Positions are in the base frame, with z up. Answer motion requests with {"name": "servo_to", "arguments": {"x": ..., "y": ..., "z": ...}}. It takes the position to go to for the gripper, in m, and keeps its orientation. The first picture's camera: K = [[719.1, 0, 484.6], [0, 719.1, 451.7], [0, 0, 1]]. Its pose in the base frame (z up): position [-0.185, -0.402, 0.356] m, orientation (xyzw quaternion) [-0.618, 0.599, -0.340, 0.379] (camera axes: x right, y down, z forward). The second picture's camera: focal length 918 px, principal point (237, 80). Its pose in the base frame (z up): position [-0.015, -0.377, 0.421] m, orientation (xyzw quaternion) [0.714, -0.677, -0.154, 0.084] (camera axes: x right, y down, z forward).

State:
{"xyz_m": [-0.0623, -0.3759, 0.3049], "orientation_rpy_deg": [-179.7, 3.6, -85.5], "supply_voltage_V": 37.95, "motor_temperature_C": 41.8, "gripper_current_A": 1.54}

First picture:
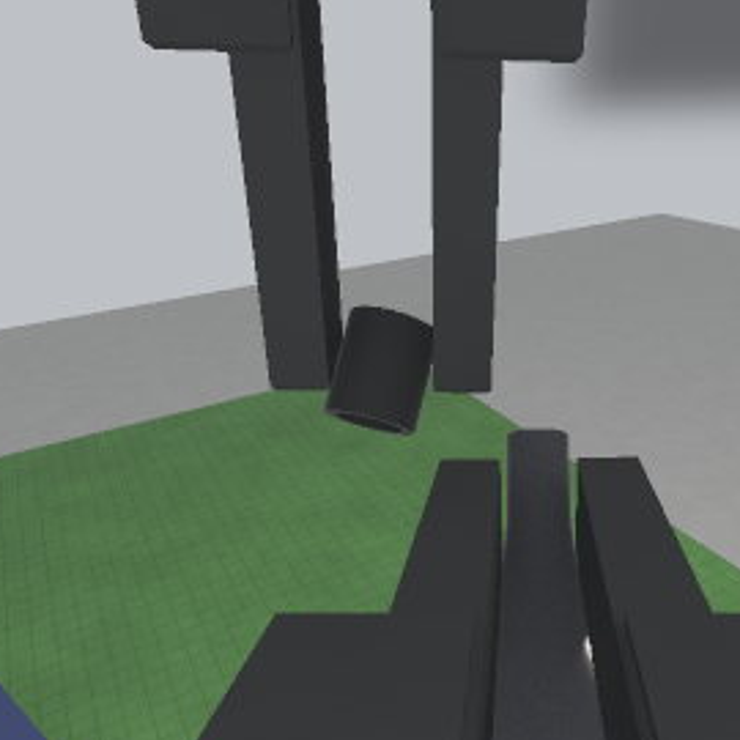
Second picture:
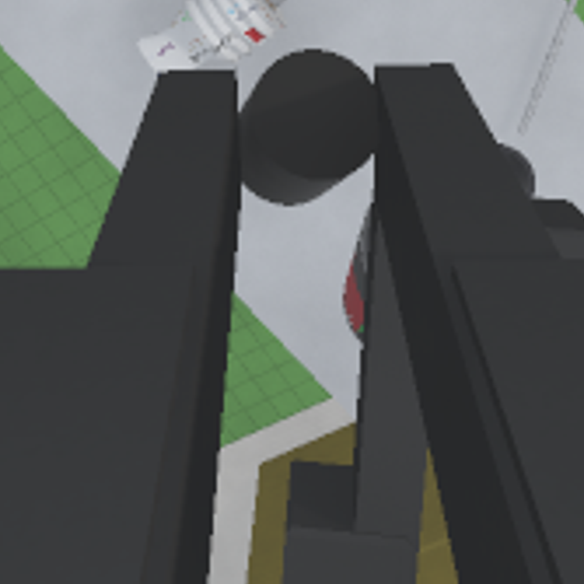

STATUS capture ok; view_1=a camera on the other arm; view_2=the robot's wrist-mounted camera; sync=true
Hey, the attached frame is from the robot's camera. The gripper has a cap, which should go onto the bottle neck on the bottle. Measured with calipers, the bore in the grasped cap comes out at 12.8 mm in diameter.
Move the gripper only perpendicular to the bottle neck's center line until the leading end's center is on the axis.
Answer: {"name": "servo_to", "arguments": {"x": -0.0634, "y": -0.4066, "z": 0.3061}}
